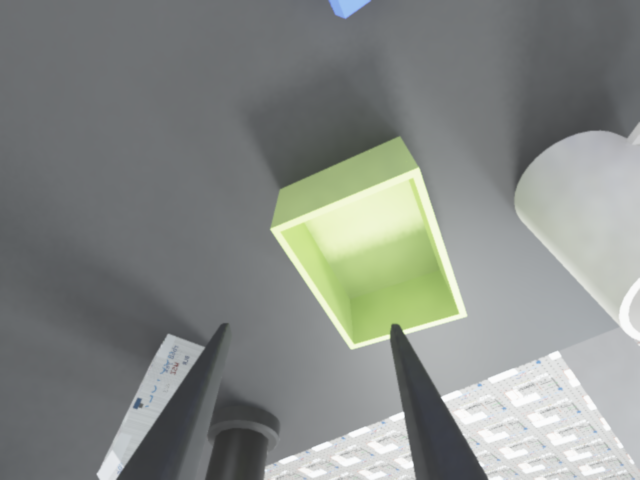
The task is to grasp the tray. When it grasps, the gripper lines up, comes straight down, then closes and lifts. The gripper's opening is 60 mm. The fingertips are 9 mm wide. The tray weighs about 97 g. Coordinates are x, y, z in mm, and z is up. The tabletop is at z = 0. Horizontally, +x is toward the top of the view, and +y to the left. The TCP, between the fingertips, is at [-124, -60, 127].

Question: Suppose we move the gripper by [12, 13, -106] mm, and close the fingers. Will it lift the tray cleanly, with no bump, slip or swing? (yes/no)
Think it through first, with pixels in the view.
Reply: Open fingertips: [246, 179] and [343, 179]
Their height above the table: 21 mm
Way in: a finger hits the tray at [350, 196].
Answer: no
